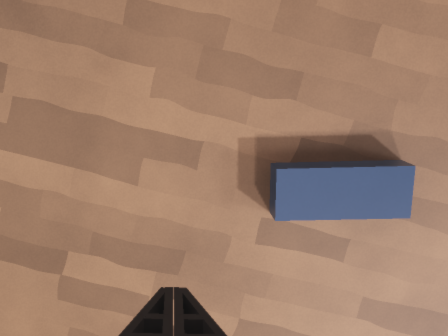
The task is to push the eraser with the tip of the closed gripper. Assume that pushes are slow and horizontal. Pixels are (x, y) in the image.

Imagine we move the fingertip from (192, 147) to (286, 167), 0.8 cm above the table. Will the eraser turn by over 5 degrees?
No.
